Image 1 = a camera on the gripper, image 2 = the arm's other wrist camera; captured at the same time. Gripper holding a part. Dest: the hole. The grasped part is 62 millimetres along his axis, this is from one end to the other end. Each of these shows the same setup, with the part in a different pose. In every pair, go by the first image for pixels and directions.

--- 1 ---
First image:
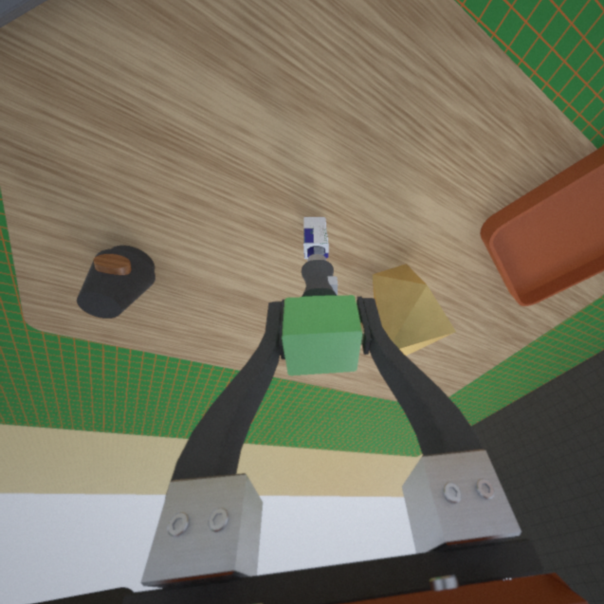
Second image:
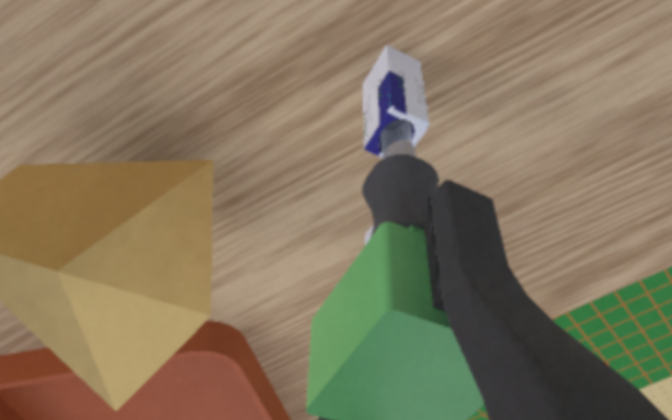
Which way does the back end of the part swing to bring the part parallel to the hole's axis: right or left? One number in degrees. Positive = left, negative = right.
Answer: 0

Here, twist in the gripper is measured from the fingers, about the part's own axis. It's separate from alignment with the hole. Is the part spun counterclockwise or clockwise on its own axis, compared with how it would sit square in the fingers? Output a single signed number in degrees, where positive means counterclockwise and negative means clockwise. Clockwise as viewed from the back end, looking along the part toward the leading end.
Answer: 0

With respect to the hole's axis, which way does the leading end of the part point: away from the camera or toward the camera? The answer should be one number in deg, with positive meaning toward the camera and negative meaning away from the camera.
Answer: 0
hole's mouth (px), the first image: [316, 251]
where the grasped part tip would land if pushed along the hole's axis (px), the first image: [316, 251]
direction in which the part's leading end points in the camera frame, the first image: [-0.10, -0.67, 0.74]

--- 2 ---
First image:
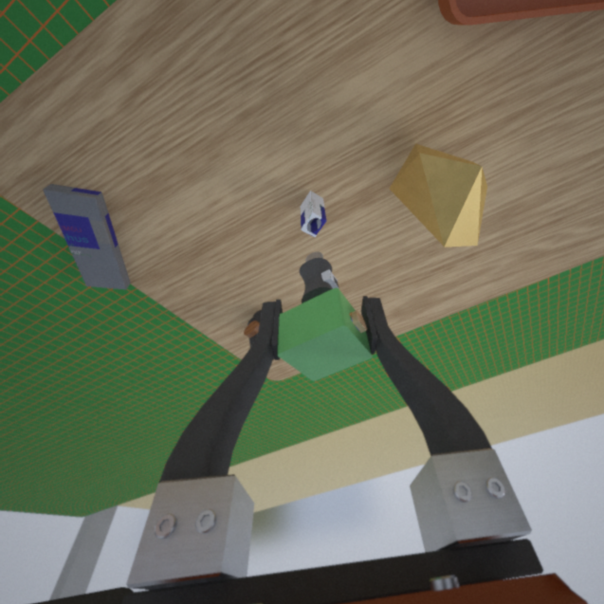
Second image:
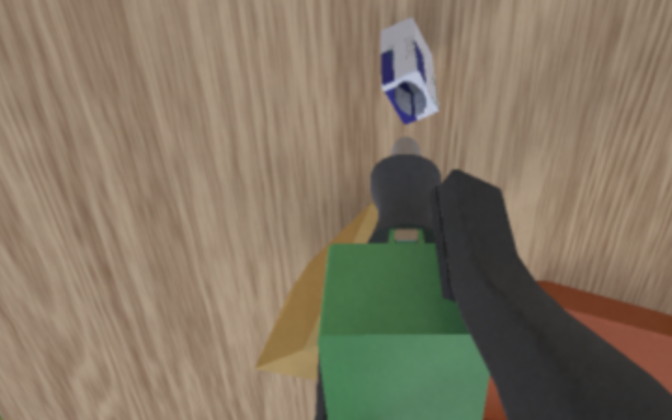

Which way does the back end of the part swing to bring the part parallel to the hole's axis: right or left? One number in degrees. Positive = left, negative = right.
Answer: 2

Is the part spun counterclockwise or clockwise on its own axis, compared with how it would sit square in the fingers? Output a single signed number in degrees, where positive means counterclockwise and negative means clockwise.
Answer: 30

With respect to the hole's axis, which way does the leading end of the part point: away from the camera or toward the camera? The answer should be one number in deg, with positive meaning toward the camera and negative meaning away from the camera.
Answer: 1
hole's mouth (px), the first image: [313, 225]
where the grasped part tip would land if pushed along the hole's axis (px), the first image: [311, 230]
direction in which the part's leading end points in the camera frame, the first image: [-0.15, -0.69, 0.71]

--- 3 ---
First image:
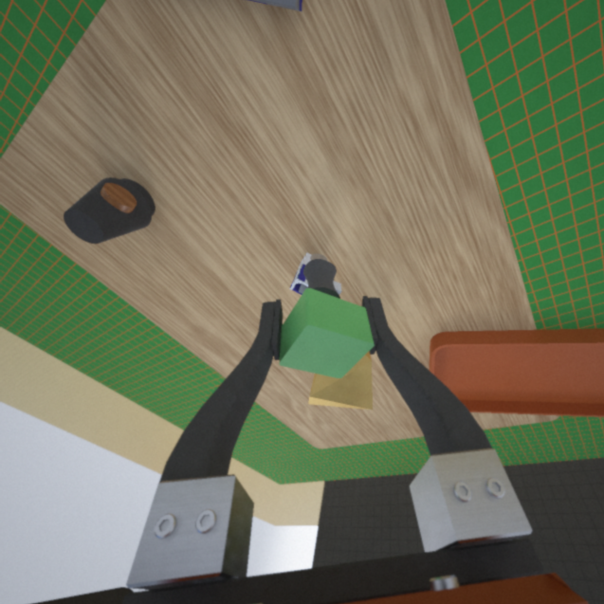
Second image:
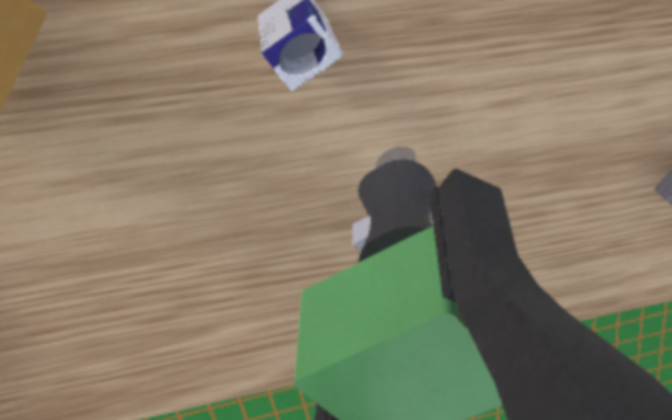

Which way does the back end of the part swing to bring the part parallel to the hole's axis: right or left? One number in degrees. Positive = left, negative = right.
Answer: 14

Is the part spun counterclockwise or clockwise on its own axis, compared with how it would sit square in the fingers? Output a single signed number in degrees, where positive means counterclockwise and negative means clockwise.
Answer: -28
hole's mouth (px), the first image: [302, 289]
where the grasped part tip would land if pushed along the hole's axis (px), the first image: [320, 253]
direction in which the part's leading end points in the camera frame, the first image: [-0.10, -0.67, 0.74]

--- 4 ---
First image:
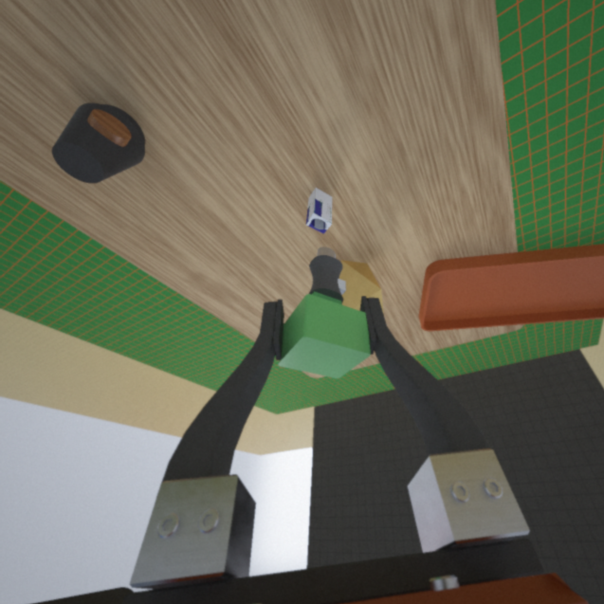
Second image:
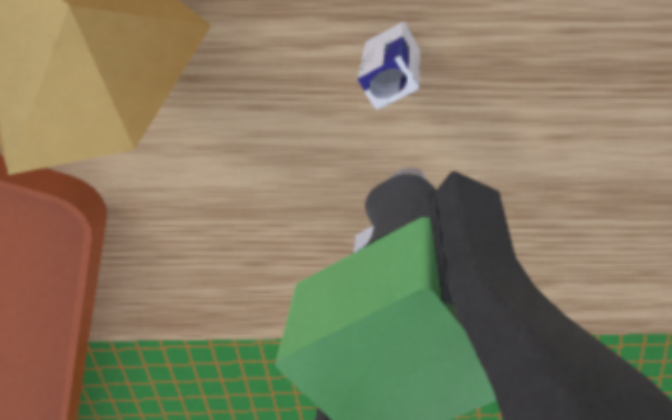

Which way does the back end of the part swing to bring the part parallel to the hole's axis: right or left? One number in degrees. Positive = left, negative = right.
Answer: 0

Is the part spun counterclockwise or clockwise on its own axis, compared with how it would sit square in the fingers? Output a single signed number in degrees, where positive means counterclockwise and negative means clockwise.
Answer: -27

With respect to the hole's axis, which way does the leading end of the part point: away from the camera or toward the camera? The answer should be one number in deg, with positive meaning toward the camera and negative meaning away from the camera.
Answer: 0
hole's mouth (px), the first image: [318, 224]
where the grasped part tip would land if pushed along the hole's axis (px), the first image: [327, 212]
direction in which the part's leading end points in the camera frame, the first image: [-0.01, -0.77, 0.64]

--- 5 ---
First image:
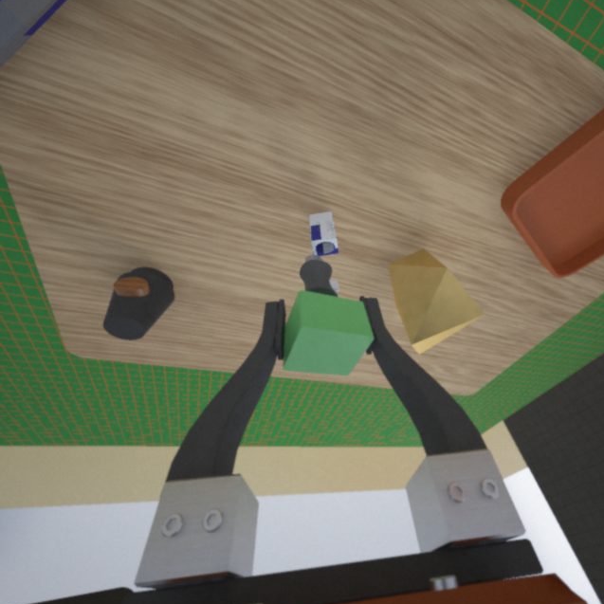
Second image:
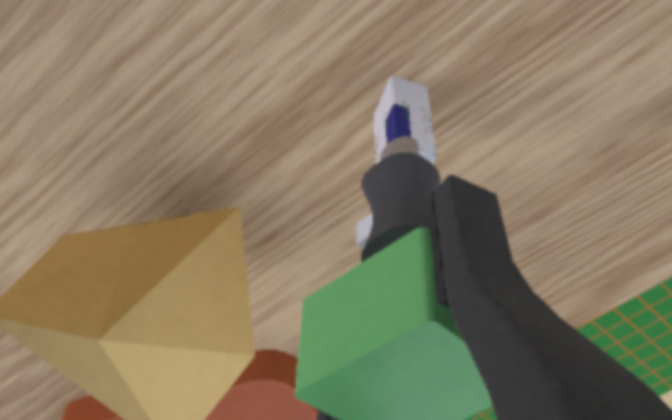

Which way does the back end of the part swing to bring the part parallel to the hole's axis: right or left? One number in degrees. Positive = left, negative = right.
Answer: 2

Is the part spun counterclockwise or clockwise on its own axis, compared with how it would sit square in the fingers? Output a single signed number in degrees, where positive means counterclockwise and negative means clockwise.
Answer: -19

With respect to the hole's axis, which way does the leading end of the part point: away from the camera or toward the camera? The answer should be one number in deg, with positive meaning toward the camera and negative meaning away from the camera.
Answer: 0
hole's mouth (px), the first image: [325, 247]
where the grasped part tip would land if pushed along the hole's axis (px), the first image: [313, 256]
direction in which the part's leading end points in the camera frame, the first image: [-0.15, -0.66, 0.74]

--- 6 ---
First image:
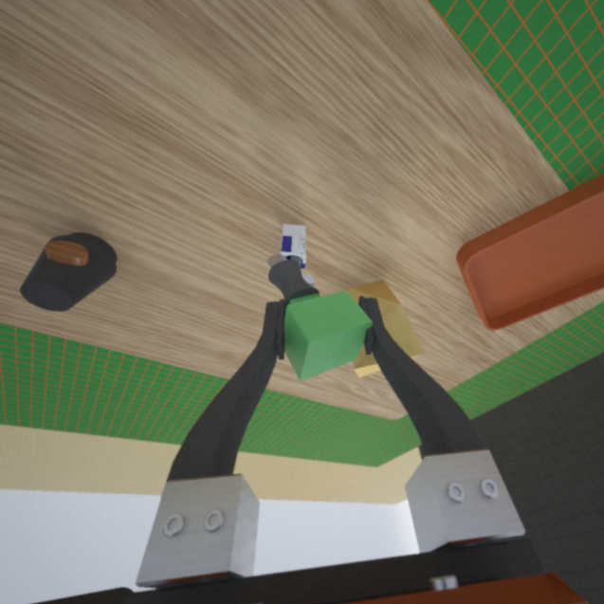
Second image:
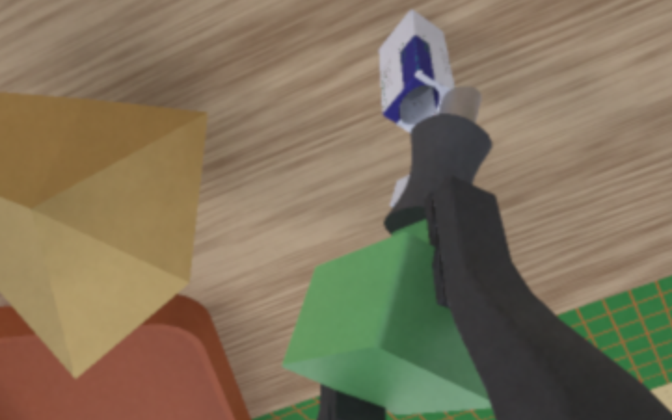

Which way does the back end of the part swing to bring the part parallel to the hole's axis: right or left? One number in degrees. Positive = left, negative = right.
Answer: 26

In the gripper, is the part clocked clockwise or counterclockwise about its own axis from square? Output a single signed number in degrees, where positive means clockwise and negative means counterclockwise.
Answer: 12

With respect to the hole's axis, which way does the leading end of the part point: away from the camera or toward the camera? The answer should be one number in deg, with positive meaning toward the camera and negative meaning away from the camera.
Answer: 1
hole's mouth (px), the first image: [293, 260]
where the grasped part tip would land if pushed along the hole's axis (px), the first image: [276, 253]
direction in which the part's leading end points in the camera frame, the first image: [-0.51, -0.65, 0.56]
